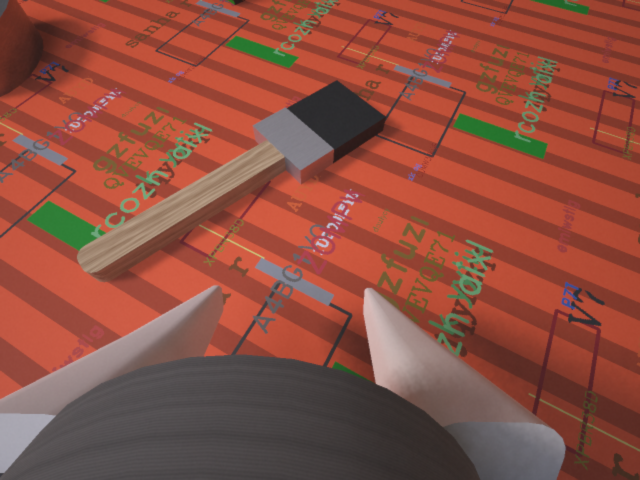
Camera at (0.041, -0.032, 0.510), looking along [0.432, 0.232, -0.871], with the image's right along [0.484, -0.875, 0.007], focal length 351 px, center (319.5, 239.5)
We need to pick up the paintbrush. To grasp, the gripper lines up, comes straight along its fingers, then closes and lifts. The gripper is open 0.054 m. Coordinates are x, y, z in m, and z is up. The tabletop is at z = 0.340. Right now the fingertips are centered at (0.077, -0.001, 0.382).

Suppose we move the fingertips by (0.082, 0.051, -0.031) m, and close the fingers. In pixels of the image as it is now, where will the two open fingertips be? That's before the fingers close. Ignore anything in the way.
(248, 161) and (339, 163)

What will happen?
A finger hits the paintbrush on the way in.

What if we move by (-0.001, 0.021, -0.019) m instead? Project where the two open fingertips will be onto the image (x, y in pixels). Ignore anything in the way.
(192, 293) and (314, 295)

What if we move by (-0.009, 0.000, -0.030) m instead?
(226, 337) and (348, 339)

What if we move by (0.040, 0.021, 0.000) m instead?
(238, 201) and (359, 203)
